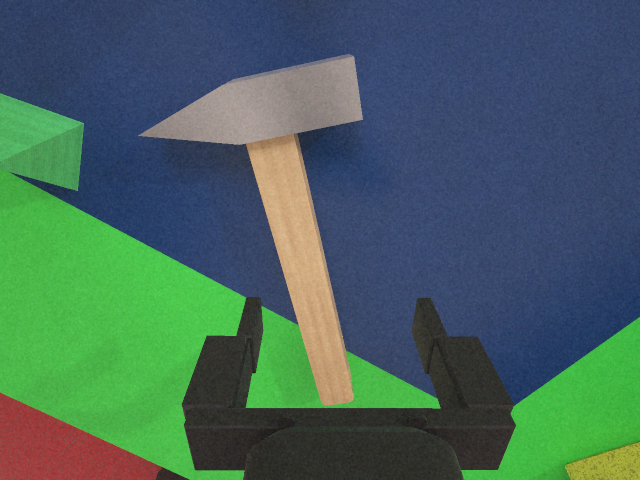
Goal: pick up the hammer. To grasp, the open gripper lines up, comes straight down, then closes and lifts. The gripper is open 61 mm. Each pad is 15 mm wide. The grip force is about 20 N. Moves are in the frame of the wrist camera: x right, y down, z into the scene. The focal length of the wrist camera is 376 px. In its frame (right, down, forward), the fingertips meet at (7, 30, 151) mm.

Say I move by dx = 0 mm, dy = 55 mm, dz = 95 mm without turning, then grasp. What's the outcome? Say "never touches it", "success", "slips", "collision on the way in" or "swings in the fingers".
swings in the fingers

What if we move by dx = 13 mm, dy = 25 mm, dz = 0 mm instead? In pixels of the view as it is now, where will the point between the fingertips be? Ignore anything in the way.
(371, 377)

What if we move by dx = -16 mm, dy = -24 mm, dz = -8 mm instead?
(296, 257)

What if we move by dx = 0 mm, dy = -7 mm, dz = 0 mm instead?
(338, 296)

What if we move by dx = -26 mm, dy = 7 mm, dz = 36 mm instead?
(282, 314)

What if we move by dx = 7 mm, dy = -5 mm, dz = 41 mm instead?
(347, 288)

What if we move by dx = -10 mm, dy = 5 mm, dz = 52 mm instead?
(315, 304)

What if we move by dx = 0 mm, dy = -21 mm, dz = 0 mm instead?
(338, 262)
